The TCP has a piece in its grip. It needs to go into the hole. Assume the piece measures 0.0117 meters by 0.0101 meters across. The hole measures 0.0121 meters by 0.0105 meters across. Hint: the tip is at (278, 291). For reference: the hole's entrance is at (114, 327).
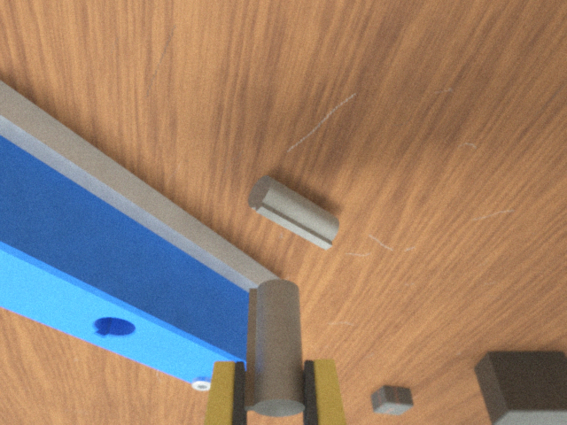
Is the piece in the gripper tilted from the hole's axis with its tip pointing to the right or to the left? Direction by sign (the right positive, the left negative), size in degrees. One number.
0

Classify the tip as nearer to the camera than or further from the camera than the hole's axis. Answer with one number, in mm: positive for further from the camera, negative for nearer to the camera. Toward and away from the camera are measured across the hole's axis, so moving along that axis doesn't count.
-26.0

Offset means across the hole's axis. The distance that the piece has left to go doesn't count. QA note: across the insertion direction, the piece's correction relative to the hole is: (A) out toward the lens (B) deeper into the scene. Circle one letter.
B

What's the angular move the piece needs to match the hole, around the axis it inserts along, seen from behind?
38 degrees counterclockwise

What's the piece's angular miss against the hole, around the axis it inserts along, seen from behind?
38 degrees clockwise

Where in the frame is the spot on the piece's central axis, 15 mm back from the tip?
(278, 352)

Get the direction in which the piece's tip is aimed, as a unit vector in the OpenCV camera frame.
[-0.01, -0.74, 0.67]

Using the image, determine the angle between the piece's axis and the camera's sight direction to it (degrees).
58°

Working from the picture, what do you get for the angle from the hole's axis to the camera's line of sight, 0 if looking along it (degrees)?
64°

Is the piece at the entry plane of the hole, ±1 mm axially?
Yes

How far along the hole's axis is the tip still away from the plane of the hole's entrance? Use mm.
0.2 mm

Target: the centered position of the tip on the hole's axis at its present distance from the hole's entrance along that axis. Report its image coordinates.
(114, 328)

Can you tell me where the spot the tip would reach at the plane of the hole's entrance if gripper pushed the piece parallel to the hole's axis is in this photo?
(278, 290)
